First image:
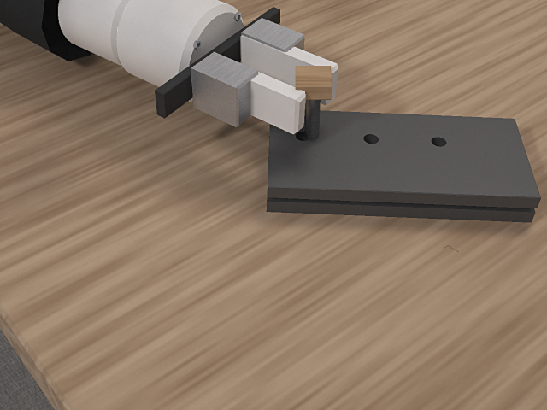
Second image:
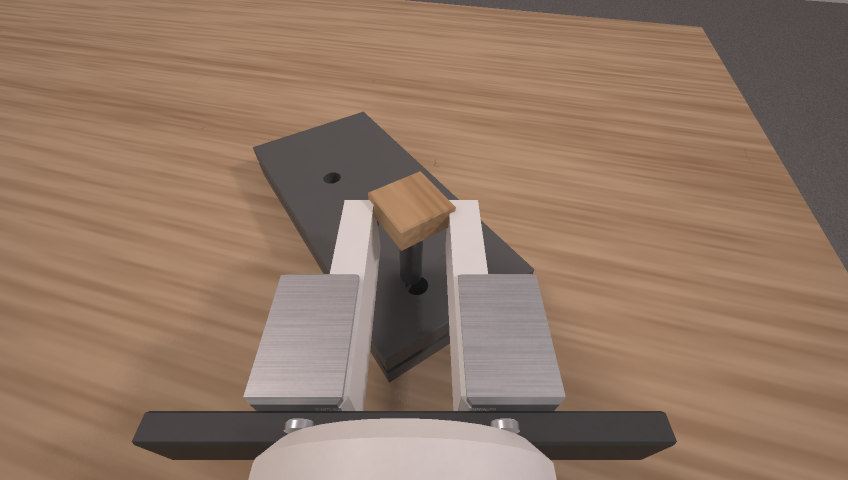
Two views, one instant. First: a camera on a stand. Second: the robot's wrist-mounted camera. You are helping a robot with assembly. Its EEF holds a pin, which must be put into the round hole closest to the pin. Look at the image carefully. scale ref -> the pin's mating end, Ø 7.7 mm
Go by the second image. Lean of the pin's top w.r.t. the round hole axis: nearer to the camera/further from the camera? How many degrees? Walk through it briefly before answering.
Bottom at (410, 276)
30 mm back along its center line: (411, 219)
If it were straight, that would be at (408, 217)
The difference has a component of 2.9 px nearer to the camera
At about 2.38 px/mm, that's 2.9 / 2.38 = 1.2 mm
Its top leans asin(1.2 / 30) = 2° that way, so its bottom points further from the camera
Answer: nearer, 2°

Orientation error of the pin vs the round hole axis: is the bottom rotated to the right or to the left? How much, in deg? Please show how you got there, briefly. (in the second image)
Bottom at (410, 276)
30 mm back along its center line: (411, 219)
If it were straight, that would be at (408, 217)
The difference has a component of 2.9 px to the right
At about 3.35 px/mm, that's 2.9 / 3.35 = 0.9 mm
Its top leans asin(0.9 / 30) = 2° that way, so its bottom points to the left
Answer: left, 2°

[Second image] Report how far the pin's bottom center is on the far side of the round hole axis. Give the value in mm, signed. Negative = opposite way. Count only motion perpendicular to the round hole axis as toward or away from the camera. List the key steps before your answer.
The second image: bottom at (410, 276), round hole at (417, 285)
The first image: bottom at (311, 136), round hole at (303, 136)
Let g be the gap along the axis, d the offset away from the second image's camera, and s the offset to the right in the second image
s ≈ -2.0 mm
In the second image it looks 3.4 mm out along the axis: 0.57 g + 0.82 d + 0.01 s = 3.4
In the first image it looks 0.2 mm out along the axis: 0.77 g - 0.3 d - 0.56 s = 0.2
Solving: g = 0.3 mm, d = 3.9 mm
Answer: 3.9
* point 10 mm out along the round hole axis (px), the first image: (304, 121)
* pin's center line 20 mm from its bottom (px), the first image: (312, 106)
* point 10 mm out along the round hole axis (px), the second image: (416, 268)
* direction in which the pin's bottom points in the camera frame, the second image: [-0.03, 0.63, 0.77]
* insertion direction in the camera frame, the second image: [0.00, 0.66, 0.75]
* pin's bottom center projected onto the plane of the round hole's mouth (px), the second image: (410, 276)
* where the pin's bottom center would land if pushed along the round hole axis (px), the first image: (311, 136)
